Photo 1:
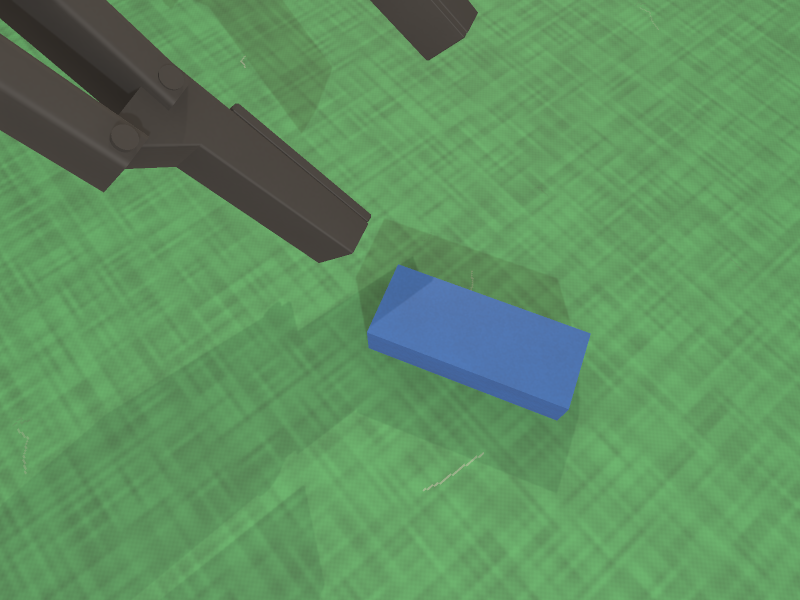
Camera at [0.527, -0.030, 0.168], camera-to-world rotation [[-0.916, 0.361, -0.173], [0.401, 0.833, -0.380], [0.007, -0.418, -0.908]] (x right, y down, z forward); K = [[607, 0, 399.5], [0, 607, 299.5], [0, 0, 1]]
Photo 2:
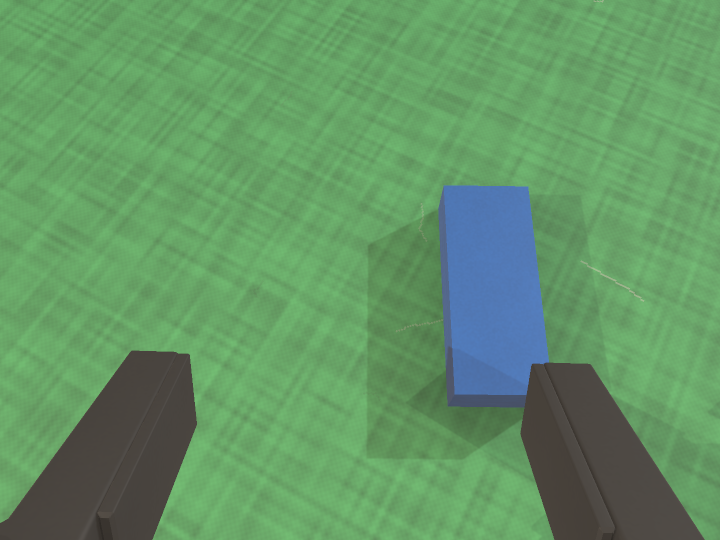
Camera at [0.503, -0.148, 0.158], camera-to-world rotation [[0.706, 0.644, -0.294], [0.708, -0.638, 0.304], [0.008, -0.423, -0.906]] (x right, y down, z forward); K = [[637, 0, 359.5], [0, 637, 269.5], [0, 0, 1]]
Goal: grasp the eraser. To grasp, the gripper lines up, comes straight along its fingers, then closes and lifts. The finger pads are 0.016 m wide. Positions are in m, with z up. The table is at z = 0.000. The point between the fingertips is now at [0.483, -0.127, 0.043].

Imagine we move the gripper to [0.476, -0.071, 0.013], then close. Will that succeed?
Yes

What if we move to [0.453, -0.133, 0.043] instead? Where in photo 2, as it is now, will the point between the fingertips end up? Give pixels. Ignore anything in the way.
[230, 308]

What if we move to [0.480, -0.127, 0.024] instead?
[350, 407]

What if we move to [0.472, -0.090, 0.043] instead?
[450, 235]

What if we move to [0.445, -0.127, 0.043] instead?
[228, 264]

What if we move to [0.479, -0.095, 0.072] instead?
[486, 193]

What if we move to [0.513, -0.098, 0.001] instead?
[528, 440]
